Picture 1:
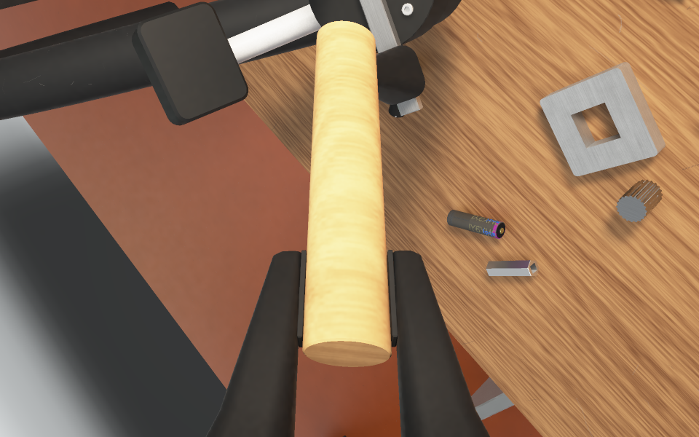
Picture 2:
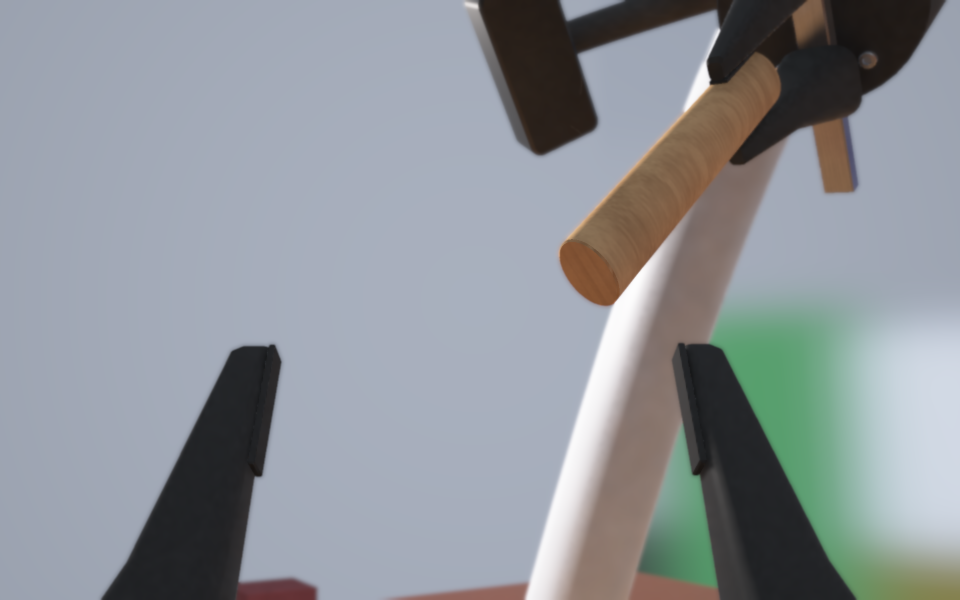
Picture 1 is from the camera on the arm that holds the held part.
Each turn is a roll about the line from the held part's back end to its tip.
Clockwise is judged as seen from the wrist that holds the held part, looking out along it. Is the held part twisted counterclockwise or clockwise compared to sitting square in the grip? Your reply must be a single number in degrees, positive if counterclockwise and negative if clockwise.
-15

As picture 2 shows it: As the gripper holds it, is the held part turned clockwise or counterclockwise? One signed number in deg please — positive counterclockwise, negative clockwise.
15

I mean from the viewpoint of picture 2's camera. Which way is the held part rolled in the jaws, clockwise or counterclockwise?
counterclockwise

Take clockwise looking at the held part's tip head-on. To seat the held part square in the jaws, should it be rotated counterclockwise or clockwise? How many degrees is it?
clockwise, 15°
